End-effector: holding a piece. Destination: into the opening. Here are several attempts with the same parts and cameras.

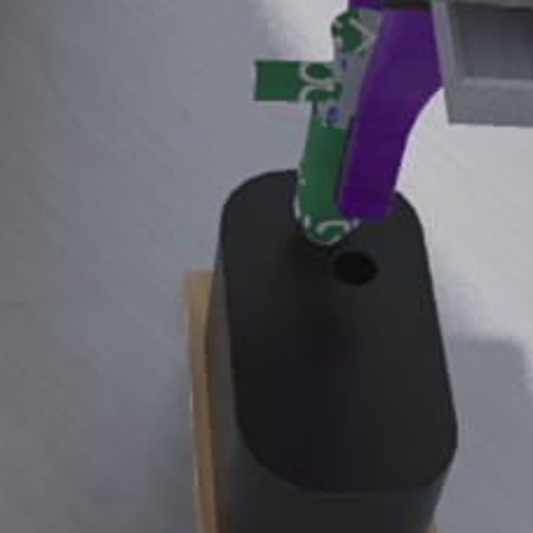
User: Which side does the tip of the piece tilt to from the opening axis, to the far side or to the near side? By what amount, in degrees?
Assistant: 0.0 degrees
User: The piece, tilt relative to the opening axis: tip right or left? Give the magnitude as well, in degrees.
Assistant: 0.0 degrees
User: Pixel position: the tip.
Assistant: (323, 229)

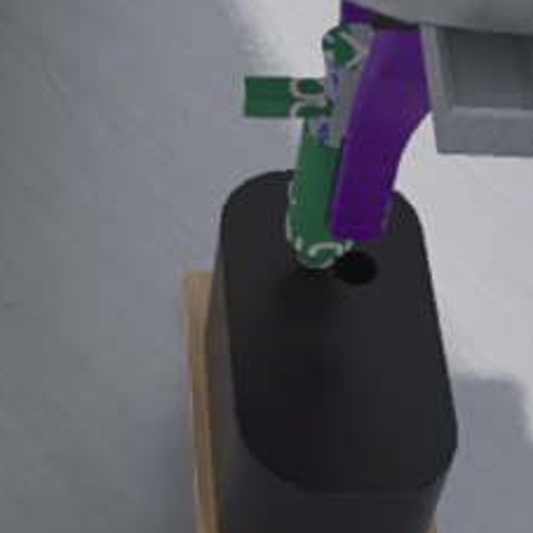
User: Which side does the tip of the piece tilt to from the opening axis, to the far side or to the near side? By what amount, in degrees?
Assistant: 2.0 degrees to the near side
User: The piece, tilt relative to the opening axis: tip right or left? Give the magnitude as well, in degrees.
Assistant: 0.4 degrees right
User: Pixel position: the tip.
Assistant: (315, 253)

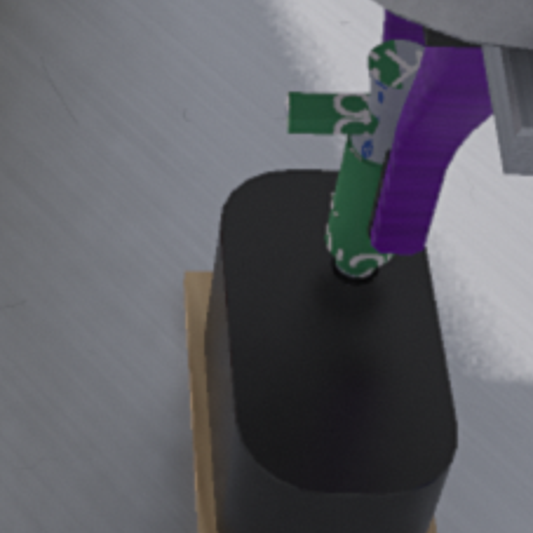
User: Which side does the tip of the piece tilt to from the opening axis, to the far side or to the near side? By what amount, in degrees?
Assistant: 0.0 degrees
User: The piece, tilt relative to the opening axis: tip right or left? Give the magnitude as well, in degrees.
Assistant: 0.0 degrees
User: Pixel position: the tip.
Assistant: (355, 261)

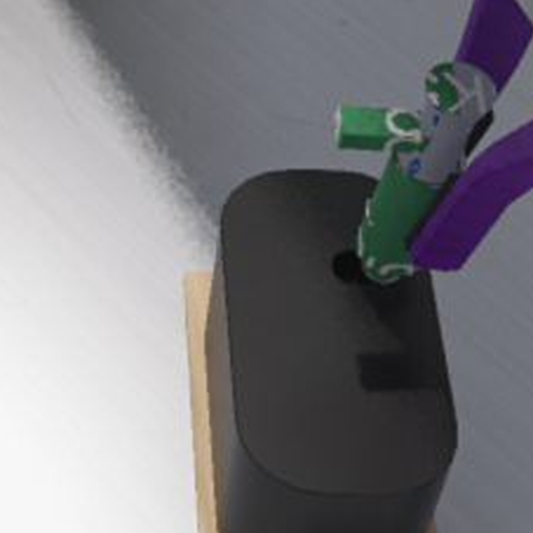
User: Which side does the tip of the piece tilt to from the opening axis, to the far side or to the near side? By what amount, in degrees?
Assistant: 2.9 degrees to the far side
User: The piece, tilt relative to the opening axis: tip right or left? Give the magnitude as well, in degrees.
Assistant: 5.8 degrees left
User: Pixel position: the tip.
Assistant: (381, 266)

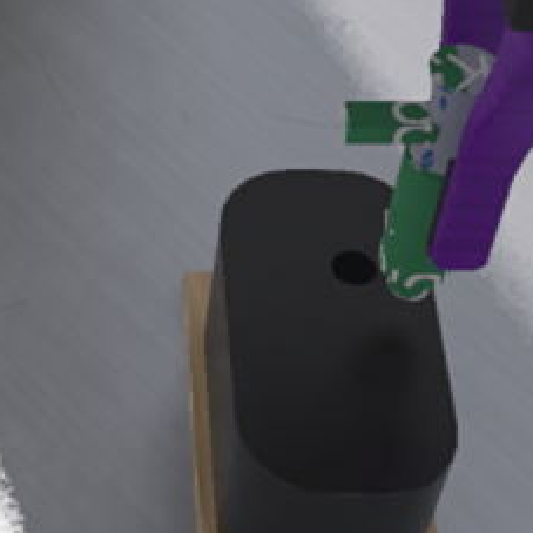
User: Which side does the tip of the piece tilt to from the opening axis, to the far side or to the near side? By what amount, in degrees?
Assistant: 3.3 degrees to the near side
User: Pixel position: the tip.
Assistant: (408, 284)
